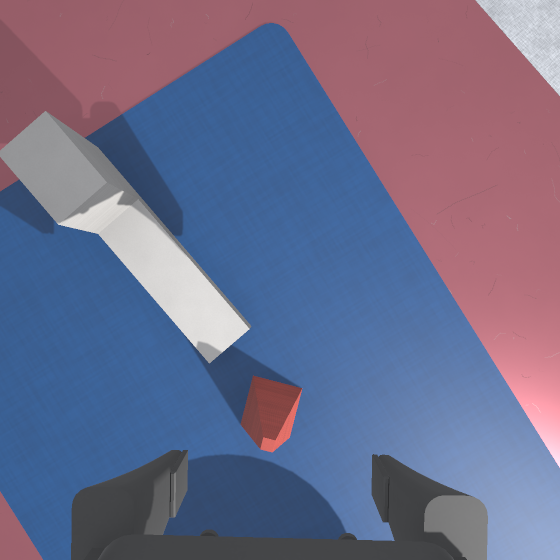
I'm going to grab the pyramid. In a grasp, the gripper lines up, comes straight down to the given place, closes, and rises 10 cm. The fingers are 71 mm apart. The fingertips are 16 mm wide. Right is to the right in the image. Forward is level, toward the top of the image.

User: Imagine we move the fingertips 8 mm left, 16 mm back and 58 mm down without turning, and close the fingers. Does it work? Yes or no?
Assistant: Yes

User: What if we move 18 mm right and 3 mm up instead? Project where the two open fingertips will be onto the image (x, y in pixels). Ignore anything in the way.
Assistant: [233, 473] and [420, 478]

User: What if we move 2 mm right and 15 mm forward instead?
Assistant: [193, 430] and [376, 434]

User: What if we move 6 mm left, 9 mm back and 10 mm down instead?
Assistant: [178, 480] and [350, 484]

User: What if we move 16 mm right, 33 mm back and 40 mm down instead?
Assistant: [240, 493] and [384, 496]
